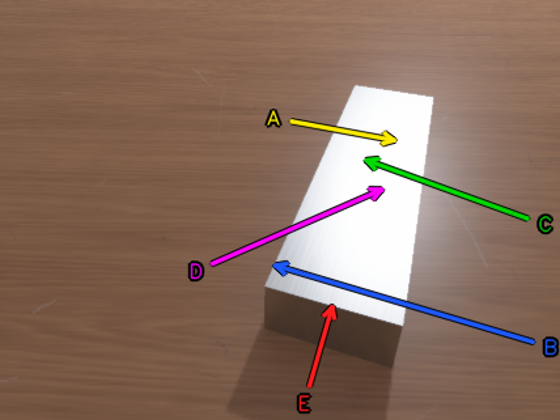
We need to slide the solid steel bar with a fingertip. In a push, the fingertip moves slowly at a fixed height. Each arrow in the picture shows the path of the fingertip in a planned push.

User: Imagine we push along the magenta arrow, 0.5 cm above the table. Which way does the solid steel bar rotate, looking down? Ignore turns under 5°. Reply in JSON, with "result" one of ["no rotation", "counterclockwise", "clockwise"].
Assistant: {"result": "counterclockwise"}
